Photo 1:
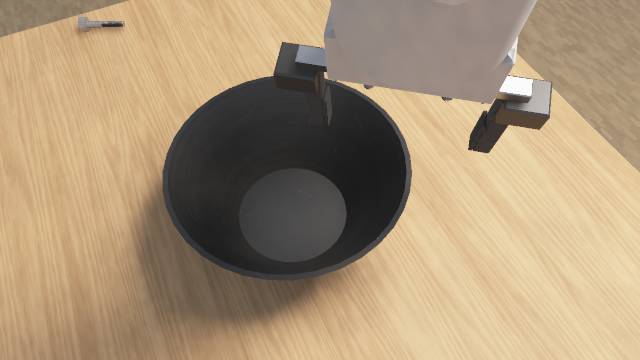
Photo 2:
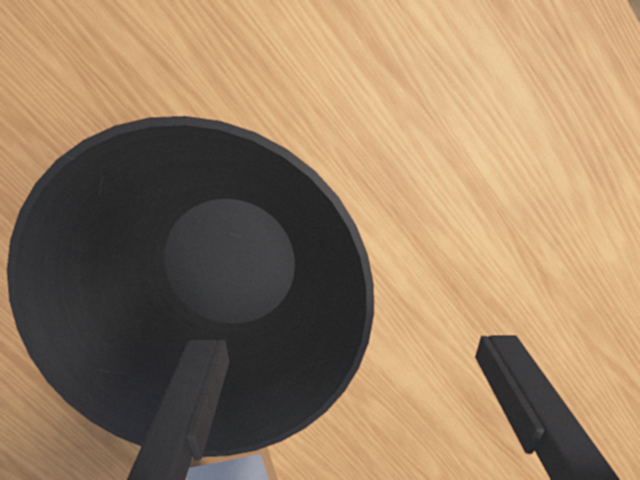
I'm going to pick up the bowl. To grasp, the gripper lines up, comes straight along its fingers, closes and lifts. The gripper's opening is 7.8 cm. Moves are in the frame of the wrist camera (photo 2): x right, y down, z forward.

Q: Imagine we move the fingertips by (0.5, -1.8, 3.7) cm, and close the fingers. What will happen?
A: The fingers miss it, and close on air.

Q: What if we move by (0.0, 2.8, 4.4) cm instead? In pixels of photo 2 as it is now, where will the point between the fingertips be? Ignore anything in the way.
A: (343, 380)

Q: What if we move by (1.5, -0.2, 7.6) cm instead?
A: (367, 299)
